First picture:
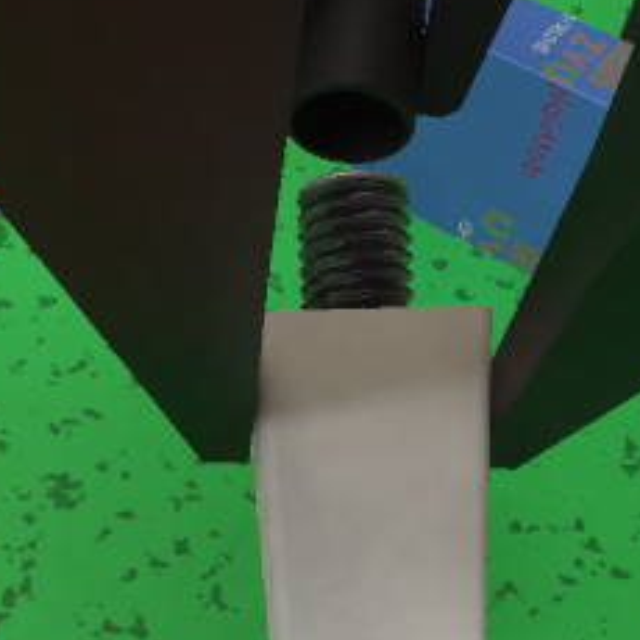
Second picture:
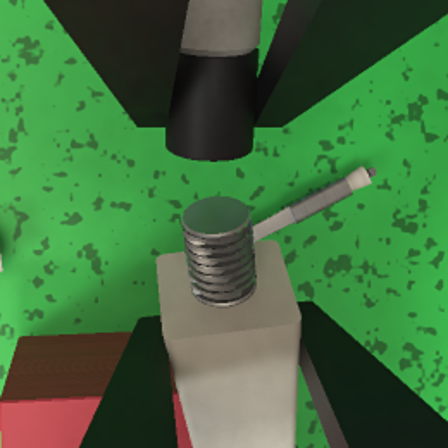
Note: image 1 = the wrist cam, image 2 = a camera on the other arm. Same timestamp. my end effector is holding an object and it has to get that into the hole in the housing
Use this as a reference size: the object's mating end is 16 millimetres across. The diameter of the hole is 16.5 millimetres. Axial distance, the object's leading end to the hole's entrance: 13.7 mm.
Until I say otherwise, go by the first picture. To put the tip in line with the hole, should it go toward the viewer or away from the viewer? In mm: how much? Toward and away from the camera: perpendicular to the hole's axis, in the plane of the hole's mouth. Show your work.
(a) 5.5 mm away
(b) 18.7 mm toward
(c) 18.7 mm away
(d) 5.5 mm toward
The first picture: tip at (352, 189), hole at (348, 126)
The second picture: tip at (215, 214), hole at (208, 148)
Let g be the gap along the axis, d the offset away from the first picture's camera, and s the offset to the right in the first picture
s ≈ 1.7 mm
In the first picture it looks 8.0 mm out along the axis: 0.82 g + 0.58 d = 8.0
In the second picture it looks 14.6 mm out along the axis: 0.95 g - 0.3 d - 0.02 s = 14.6
Solving: g = 13.7 mm, d = -5.5 mm
Answer: a
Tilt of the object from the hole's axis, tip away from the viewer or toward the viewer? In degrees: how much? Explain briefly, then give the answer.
If it were straight, the object would be seen about 57° from end-on
It's seen about 70° from end-on
Its back end leans 70 - 57 = 13° away from the viewer, so its tip points toward the viewer
Answer: toward, 13°
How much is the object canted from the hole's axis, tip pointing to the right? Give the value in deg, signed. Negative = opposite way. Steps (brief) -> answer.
Tip at (352, 189)
50 mm back along its center line: (366, 550)
If it were straight, that would be at (313, 532)
The difference has a component of 57.7 px to the right
At about 7.69 px/mm, that's 57.7 / 7.69 = 7.5 mm
Its back end leans asin(7.5 / 50) = 9° that way, so its tip points to the left
Answer: -9
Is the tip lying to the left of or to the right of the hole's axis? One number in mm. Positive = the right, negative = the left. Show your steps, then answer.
Tip at (352, 189), hole at (348, 126)
Gap along the axis ≈ 13.7 mm
Pushed straight in, it lands at (362, 104)
Its miss has a component of 11.8 px to the right
Scale that way ≈ 6.99 px/mm
Offset = 11.8 / 6.99 = 1.7 mm
Answer: 1.7
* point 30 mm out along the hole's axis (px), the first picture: (326, 312)
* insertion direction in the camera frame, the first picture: [0.13, -0.95, 0.29]
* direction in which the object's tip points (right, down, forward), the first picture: [-0.03, -1.00, 0.08]
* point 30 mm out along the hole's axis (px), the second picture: (203, 269)
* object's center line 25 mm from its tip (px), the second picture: (225, 299)
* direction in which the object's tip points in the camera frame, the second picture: [-0.16, -0.83, -0.54]
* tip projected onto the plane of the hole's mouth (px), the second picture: (218, 155)
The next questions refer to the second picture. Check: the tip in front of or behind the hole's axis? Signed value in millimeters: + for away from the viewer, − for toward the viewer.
-5.2
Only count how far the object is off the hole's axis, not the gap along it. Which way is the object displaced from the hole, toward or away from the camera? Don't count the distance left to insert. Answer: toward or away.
toward
